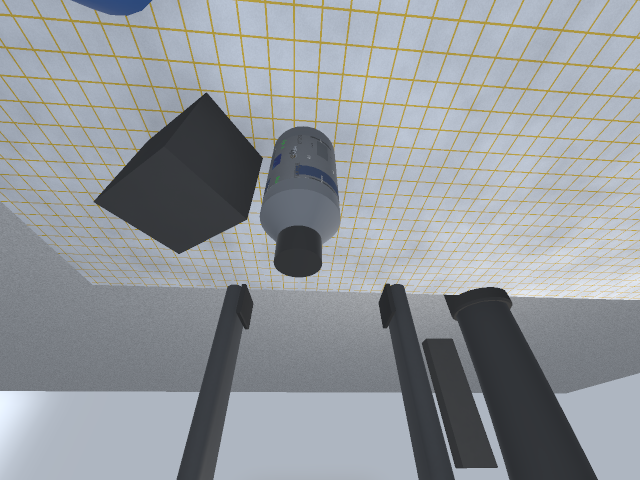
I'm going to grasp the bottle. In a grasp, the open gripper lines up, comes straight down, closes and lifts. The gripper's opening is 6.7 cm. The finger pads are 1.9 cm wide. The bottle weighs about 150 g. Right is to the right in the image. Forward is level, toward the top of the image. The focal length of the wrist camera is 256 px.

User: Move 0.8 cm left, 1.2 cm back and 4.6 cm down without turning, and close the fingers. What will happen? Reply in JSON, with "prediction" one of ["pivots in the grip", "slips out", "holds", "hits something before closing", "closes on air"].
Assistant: {"prediction": "holds"}

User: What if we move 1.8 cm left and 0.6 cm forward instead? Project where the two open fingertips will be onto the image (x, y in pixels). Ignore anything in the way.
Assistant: [211, 287] and [347, 287]

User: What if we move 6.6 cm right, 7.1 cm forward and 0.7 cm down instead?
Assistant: [415, 161] and [619, 162]

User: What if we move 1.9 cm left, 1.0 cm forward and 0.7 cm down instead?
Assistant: [209, 271] and [344, 271]

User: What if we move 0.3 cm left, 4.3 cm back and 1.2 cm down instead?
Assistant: [262, 311] and [362, 311]

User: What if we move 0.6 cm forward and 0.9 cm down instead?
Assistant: [251, 272] and [380, 272]

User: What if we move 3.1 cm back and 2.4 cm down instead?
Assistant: [266, 285] and [366, 284]

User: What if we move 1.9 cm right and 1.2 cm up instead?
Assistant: [284, 316] and [424, 315]

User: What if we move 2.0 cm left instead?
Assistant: [210, 293] and [341, 293]
